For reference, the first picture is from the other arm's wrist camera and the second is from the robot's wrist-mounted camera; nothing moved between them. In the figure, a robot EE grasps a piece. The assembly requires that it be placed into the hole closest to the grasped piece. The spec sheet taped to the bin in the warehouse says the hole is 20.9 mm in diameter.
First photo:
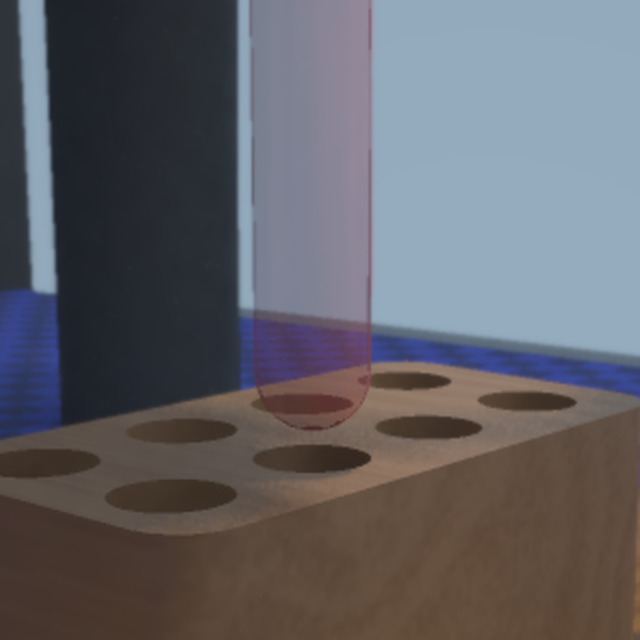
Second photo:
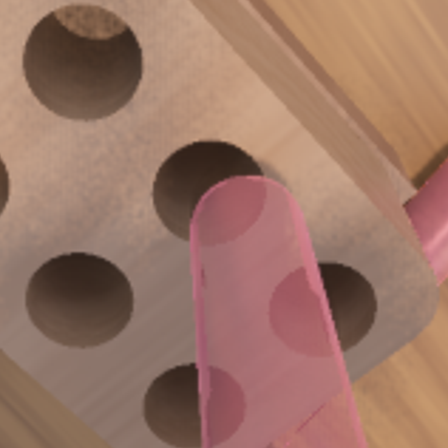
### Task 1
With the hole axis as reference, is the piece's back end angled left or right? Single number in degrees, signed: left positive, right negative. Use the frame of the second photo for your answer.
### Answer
0
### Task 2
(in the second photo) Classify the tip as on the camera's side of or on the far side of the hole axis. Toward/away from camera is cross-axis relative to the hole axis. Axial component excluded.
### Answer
Far side
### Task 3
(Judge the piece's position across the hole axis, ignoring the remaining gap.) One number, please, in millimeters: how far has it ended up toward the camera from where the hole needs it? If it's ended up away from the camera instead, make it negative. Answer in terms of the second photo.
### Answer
-1 mm
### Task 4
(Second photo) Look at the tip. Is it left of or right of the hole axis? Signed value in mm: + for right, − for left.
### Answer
6
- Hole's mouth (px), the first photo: (312, 458)
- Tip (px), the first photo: (313, 428)
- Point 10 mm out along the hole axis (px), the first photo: (311, 402)
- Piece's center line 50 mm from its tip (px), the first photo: (311, 133)
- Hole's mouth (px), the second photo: (209, 193)
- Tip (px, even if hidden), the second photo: (243, 210)
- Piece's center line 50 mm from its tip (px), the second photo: (268, 354)
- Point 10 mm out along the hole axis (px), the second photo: (211, 216)
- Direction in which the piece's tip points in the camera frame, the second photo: [0.00, -0.46, 0.89]
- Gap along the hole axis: 7 mm
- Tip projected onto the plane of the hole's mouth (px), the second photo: (241, 195)
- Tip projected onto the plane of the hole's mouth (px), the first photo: (313, 466)
